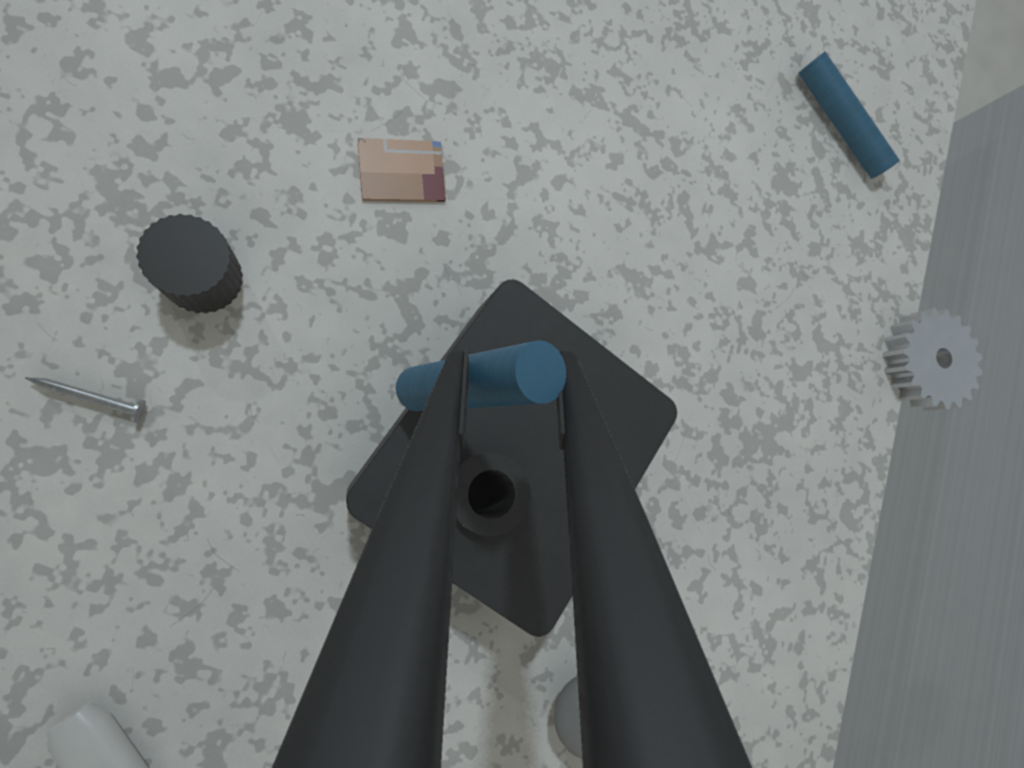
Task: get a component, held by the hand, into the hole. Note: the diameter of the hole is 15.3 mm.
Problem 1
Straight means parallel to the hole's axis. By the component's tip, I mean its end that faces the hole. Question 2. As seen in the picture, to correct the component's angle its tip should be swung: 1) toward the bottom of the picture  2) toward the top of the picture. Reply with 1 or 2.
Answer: 1

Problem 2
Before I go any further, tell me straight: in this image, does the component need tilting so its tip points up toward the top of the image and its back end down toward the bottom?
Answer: No

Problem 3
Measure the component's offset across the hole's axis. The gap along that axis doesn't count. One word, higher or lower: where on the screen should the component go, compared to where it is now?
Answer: lower

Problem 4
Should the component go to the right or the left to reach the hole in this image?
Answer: The right

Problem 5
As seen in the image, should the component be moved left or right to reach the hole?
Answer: Right

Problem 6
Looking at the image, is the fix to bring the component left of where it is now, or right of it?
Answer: The fix is to bring it right.

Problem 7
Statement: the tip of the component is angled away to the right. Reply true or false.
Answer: false

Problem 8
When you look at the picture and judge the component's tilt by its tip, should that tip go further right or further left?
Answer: The tip should go further right.
